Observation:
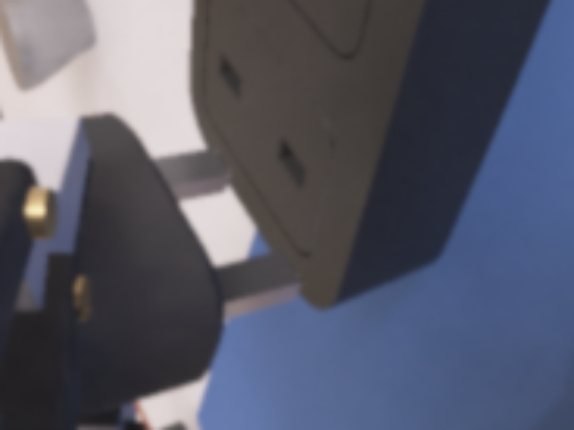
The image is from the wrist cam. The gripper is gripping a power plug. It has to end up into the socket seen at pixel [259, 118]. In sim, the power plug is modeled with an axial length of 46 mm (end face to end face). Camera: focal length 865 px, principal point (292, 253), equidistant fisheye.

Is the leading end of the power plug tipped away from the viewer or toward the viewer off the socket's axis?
away

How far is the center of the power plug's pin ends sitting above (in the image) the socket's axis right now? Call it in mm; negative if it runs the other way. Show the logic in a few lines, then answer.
Leading end at (254, 219), socket at (259, 118)
Gap along the axis ≈ 10.6 mm
Pushed straight in, it lands at (314, 197)
Its miss has a component of 92.3 px toward the bottom of the picture
Scale that way ≈ 6.2 px/mm
Offset = 92.3 / 6.2 = 14.9 mm
=> -14.9

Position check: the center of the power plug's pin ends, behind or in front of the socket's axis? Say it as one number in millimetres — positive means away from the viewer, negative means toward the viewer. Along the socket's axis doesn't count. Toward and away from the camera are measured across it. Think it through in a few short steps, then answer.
Leading end at (254, 219), socket at (259, 118)
Gap along the axis ≈ 10.6 mm
Pushed straight in, it lands at (314, 197)
Its miss has a component of 26.4 px toward the viewer
Scale that way ≈ 2.46 px/mm
Offset = 26.4 / 2.46 = 10.7 mm
=> -10.7

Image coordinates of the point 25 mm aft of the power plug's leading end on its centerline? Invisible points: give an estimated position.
(101, 253)

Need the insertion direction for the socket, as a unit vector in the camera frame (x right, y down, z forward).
[0.87, -0.34, 0.37]

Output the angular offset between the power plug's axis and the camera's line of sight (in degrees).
59°

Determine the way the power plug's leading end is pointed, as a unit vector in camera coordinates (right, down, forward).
[0.82, -0.21, 0.54]
